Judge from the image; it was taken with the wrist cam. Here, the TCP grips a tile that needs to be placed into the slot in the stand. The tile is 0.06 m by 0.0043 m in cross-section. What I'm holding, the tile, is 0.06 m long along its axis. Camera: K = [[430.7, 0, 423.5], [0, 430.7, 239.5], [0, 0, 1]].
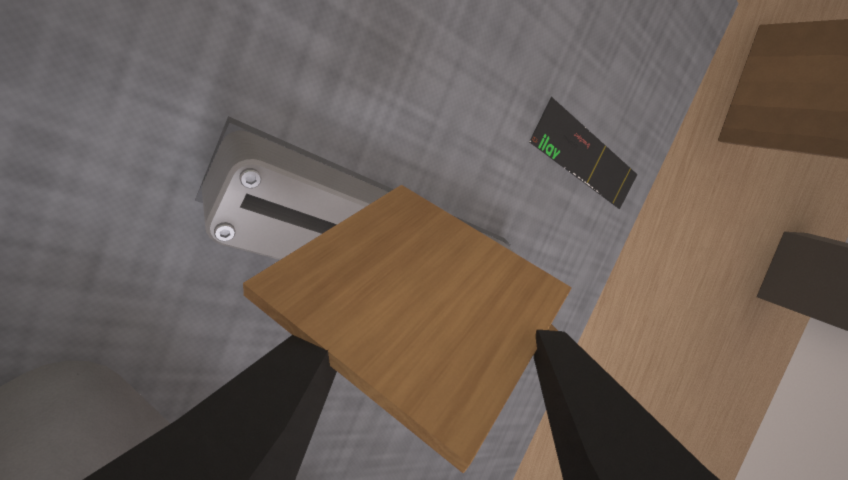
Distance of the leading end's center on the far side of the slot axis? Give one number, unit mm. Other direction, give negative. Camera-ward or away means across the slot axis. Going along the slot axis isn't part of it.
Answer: -15.5
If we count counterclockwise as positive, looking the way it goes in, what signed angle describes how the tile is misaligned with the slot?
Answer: 29°
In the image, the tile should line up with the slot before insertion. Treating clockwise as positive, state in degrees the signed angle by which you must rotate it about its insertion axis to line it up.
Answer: +29°
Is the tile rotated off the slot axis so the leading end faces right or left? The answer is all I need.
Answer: Left
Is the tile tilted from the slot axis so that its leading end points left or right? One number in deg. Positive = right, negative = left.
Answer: -24
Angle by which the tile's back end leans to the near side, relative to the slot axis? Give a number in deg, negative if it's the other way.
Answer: -26
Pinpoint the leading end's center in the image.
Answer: [335, 230]
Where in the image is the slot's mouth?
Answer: [332, 230]
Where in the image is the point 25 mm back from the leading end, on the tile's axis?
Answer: [407, 280]
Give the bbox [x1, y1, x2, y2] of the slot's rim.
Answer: [239, 193, 405, 258]
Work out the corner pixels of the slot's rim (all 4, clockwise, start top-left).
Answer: [246, 193], [405, 247], [398, 258], [239, 207]
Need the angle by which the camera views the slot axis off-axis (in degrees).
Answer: 34°
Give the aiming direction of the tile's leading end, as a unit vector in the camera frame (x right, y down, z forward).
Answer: [-0.81, -0.51, 0.29]
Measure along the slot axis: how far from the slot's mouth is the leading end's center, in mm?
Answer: 24.2 mm
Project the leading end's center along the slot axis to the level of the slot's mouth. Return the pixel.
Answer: [314, 193]
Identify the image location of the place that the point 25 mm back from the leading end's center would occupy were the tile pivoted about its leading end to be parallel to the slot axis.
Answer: [365, 283]
